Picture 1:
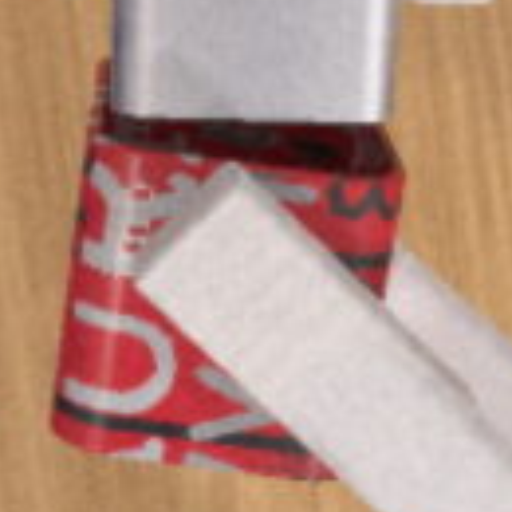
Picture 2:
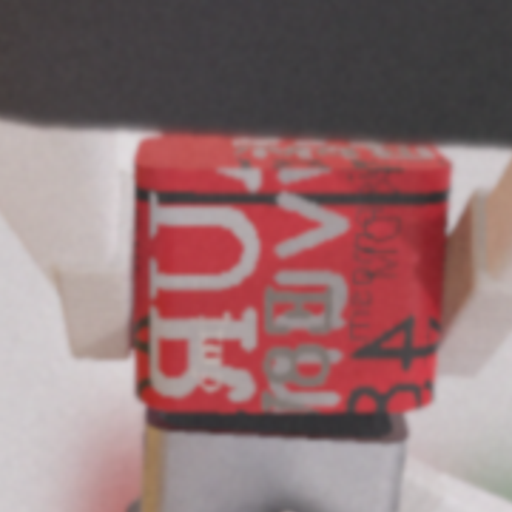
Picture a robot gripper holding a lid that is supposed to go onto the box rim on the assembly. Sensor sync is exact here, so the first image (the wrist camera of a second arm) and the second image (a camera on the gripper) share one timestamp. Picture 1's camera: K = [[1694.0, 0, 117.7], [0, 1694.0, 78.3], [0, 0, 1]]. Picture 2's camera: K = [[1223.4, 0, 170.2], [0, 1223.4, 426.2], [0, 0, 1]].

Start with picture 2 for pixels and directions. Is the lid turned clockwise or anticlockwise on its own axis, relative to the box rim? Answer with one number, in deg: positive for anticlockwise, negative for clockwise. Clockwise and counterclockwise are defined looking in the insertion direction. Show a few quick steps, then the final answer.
Across its leading end, its midline runs from (137, 373) to (421, 375)
Matched to the box rim, that would run from (137, 372) to (421, 376)
So it's rolled about 1° anticlockwise
Final answer: +1

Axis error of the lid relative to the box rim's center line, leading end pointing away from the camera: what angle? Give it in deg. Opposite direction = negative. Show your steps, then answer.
If it were straight, the lid would be seen about 66° from end-on
It's seen about 72° from end-on
Its rear end leans 72 - 66 = 6° further from the camera, so its leading end points nearer to the camera
Final answer: -6

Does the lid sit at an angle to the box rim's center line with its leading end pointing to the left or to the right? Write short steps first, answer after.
Leading end at (279, 374)
20 mm back along its center line: (284, 208)
If it were straight, that would be at (293, 212)
The difference has a component of 9.2 px to the left
At about 8.85 px/mm, that's 9.2 / 8.85 = 1.0 mm
Its rear end leans asin(1.0 / 20) = 3° that way, so its leading end points to the right
Final answer: Right

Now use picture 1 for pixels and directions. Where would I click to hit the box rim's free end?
(241, 80)

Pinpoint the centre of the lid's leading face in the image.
(241, 111)

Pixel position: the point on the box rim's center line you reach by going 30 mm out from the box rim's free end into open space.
(227, 397)

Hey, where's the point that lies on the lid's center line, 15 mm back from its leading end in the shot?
(217, 267)

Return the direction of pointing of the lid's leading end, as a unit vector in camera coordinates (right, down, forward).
[0.13, -0.96, -0.24]

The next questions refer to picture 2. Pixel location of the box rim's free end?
(274, 394)

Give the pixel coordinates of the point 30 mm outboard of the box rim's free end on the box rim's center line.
(296, 147)

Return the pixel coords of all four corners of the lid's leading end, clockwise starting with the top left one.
(142, 341), (403, 343), (442, 414), (132, 412)

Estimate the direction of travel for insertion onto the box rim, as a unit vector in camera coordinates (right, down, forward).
[-0.04, 0.89, 0.45]

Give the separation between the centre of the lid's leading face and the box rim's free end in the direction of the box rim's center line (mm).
2.7

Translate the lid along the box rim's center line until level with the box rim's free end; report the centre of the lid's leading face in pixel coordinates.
(277, 394)

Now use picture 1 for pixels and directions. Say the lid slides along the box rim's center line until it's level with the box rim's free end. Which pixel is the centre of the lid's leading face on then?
(242, 81)

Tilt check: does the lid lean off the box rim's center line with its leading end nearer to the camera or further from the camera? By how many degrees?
2° nearer
